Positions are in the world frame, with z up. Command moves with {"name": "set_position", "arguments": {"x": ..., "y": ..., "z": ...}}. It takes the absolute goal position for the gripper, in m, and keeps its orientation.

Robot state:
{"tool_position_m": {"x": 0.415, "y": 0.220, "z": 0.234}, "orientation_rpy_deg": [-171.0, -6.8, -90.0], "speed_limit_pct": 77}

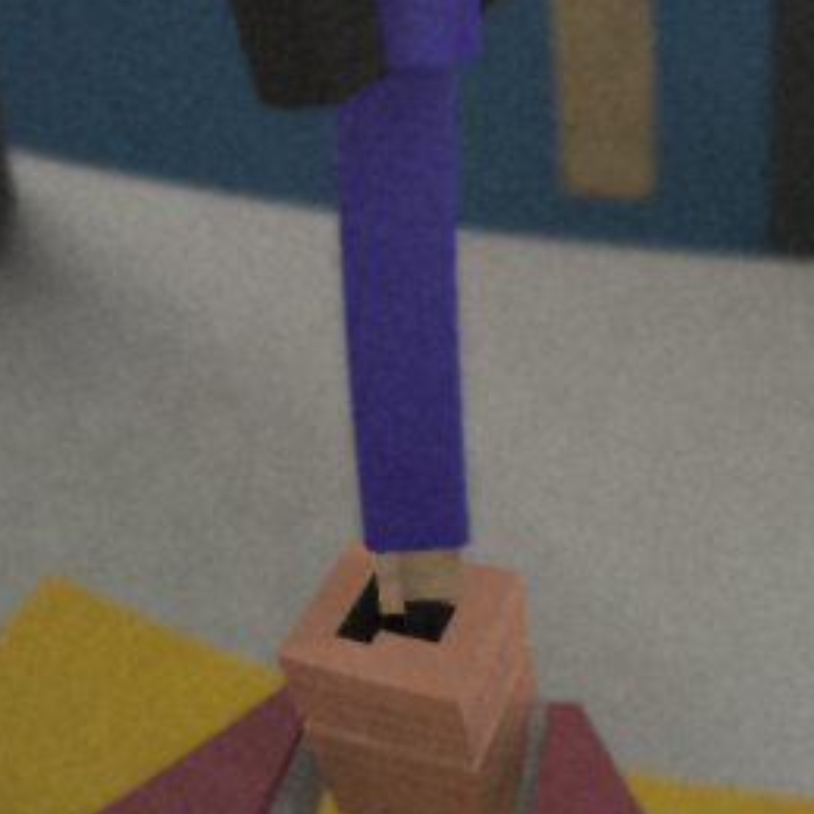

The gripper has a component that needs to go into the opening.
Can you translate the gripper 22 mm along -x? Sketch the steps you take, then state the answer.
Now at {"x": 0.415, "y": 0.220, "z": 0.234}
Move by {"x": -0.022, "y": 0.000, "z": 0.000}
x: 0.415 - 0.022 = 0.393
y: 0.220 + 0.000 = 0.220
z: 0.234 + 0.000 = 0.234
=> {"name": "set_position", "arguments": {"x": 0.393, "y": 0.220, "z": 0.234}}
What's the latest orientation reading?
[-171.0, -6.8, -90.0]
